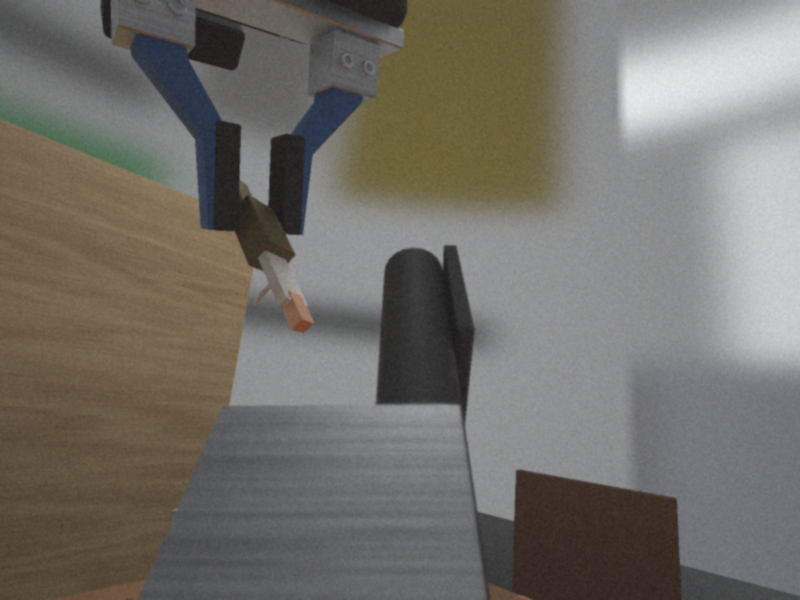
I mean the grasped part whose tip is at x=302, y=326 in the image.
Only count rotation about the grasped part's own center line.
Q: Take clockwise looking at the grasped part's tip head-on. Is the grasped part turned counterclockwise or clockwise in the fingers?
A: clockwise

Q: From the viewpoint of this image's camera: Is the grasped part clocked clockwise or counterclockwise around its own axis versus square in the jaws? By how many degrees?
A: clockwise, 25°

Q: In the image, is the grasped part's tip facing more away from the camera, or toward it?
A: toward
